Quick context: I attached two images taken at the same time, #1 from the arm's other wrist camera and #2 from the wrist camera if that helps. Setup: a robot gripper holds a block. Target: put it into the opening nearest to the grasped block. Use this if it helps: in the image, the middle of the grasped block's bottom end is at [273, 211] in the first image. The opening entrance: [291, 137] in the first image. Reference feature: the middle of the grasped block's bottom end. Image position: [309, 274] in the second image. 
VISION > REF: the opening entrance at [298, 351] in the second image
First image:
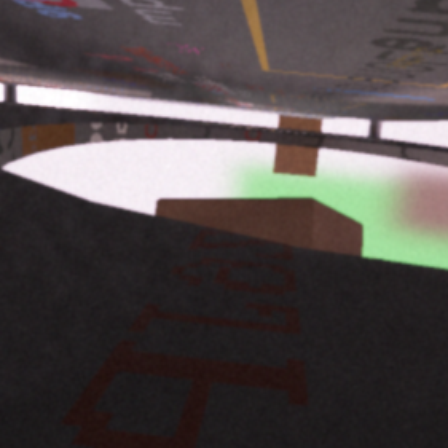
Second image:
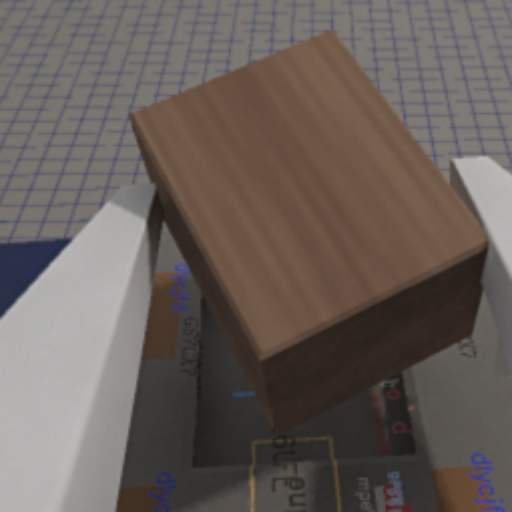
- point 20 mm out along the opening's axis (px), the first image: [283, 210]
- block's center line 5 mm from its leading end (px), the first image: [272, 229]
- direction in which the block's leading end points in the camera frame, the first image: [0.07, -0.99, 0.12]
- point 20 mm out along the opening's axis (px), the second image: [294, 279]
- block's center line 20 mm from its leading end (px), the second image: [304, 218]
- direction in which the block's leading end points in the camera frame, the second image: [0.05, 0.54, 0.84]
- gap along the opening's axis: 21 mm
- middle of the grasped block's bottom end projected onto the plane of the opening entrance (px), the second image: [311, 349]
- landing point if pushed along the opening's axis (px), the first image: [281, 136]

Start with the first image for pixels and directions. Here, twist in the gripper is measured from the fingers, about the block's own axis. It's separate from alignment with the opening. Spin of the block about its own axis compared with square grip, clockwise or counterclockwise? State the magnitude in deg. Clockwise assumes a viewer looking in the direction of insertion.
24 degrees counterclockwise

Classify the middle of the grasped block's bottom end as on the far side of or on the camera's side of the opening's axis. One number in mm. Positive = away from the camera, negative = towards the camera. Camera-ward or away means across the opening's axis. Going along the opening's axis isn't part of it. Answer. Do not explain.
0

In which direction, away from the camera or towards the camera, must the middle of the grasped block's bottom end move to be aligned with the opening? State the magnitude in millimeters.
0 mm

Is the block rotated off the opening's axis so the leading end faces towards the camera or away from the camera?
away

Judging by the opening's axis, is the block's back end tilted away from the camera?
no

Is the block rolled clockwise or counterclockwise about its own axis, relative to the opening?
counterclockwise

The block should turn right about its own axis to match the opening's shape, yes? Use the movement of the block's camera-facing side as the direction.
yes

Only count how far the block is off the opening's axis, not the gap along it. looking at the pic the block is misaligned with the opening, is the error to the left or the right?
to the left

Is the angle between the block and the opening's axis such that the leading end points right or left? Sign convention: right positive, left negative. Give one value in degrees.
-3

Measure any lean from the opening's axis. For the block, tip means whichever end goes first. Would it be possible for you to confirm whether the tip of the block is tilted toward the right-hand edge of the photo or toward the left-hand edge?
It is tilted toward the left-hand edge.
